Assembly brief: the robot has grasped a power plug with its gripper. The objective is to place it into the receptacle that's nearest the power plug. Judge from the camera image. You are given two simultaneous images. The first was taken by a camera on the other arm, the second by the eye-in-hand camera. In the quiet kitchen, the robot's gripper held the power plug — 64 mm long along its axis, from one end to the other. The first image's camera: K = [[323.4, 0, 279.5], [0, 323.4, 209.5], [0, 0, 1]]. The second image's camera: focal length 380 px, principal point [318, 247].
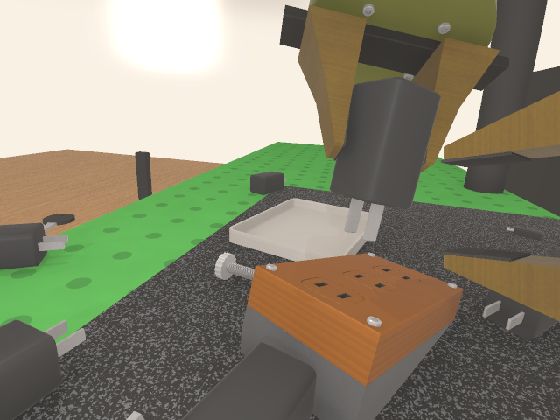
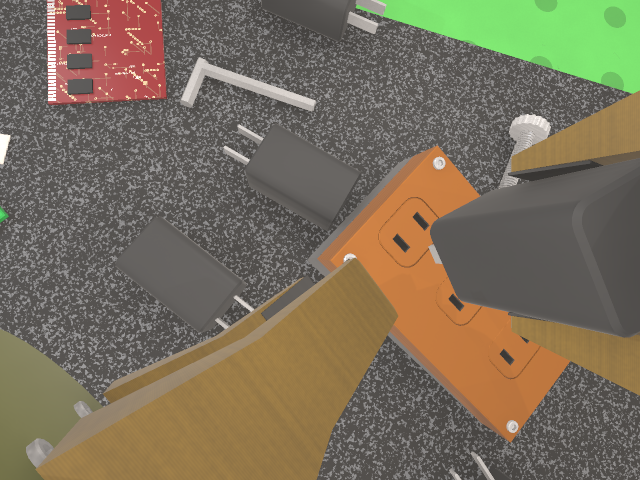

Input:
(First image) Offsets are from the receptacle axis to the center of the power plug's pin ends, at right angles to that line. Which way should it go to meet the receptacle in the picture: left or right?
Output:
Left
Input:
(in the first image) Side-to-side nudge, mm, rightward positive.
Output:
-5.5 mm
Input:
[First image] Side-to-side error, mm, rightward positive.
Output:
5.5 mm
